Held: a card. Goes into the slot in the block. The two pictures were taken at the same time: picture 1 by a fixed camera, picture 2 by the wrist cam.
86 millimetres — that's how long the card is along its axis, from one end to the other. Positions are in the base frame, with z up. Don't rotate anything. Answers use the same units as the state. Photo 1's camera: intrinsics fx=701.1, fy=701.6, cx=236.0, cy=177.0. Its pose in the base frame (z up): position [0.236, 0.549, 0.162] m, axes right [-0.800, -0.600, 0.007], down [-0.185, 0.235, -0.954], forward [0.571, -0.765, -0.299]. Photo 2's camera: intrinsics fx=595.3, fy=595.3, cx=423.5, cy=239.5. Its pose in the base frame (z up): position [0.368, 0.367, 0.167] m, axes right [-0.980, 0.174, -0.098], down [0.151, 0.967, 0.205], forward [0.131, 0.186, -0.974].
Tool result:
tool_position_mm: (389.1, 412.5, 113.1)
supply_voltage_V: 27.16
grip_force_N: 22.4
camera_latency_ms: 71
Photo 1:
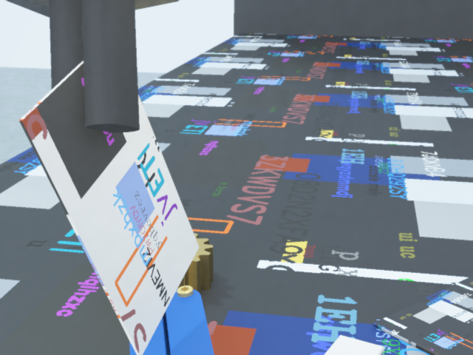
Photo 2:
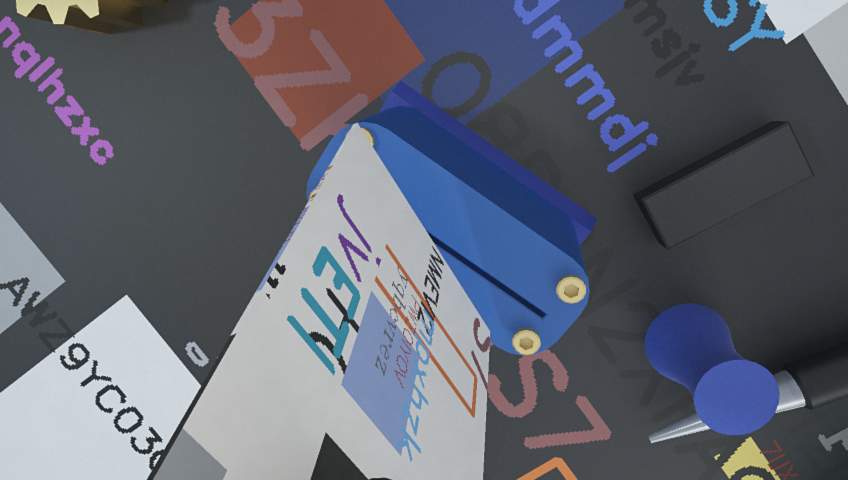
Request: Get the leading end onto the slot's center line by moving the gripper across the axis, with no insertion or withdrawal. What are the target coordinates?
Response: (388.5, 418.1, 112.7)

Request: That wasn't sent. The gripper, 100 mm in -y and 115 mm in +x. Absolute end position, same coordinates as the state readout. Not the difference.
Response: (504.1, 312.5, 113.1)
